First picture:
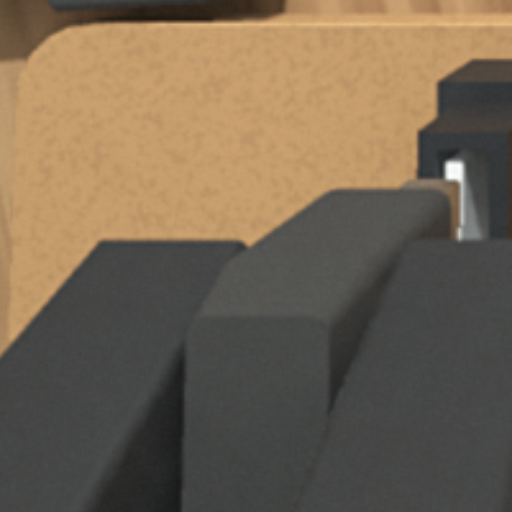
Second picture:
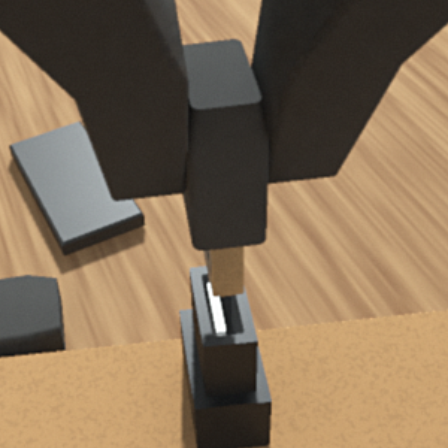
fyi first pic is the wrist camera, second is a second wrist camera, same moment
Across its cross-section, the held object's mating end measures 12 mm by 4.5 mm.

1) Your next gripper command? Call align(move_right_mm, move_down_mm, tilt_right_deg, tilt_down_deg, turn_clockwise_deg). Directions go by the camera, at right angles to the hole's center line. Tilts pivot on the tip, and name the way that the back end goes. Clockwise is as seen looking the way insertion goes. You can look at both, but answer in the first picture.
align(0.0, -0.1, 0, 0, 0)
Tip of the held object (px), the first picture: (433, 253)
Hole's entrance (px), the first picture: (461, 220)
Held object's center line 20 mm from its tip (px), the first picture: (346, 345)
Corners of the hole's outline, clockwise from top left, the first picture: (435, 150), (489, 150), (488, 291), (433, 291)
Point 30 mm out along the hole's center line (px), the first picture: (339, 351)
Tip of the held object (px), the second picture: (221, 265)
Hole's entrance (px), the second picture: (221, 302)
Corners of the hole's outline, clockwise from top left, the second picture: (200, 274), (230, 271), (244, 333), (212, 336)
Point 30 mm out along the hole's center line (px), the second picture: (219, 155)
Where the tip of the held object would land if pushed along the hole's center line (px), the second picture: (222, 303)
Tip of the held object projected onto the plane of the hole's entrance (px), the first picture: (461, 222)
